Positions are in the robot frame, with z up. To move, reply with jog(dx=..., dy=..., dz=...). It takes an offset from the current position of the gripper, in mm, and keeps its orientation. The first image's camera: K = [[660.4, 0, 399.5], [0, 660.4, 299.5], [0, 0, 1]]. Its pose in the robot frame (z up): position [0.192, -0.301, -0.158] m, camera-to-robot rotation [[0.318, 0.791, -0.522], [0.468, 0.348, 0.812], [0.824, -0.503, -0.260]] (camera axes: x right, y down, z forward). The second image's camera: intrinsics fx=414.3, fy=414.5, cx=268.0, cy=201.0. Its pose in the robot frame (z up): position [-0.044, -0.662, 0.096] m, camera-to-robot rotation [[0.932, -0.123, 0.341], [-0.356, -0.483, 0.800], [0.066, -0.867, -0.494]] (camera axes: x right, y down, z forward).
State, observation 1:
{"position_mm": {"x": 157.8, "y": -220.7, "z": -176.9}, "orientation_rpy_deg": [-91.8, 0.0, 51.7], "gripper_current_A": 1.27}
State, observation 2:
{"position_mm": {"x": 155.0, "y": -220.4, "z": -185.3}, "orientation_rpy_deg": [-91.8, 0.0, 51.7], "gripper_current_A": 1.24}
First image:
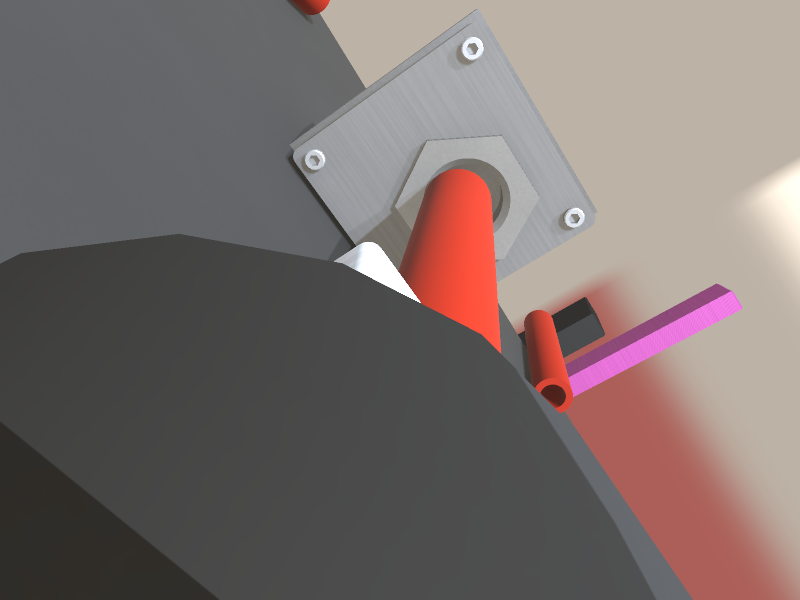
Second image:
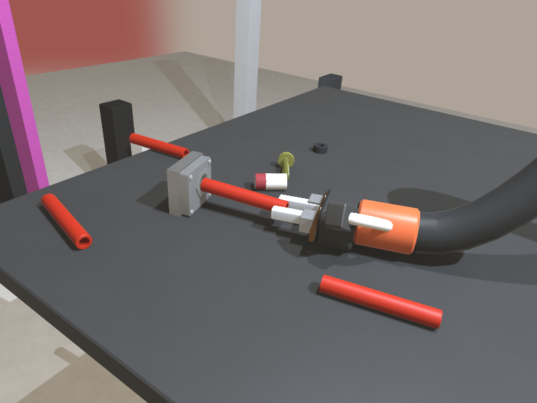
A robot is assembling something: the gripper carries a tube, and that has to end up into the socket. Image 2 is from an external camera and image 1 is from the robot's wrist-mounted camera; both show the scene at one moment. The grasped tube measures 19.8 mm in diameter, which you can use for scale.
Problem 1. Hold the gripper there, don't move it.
jog(dx=0.0, dy=0.0, dz=0.0)
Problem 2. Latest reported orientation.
[-91.8, 0.0, 51.7]
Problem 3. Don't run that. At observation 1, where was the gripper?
{"x": 157.8, "y": -220.7, "z": -176.9}
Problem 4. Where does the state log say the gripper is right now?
{"x": 155.0, "y": -220.4, "z": -185.3}
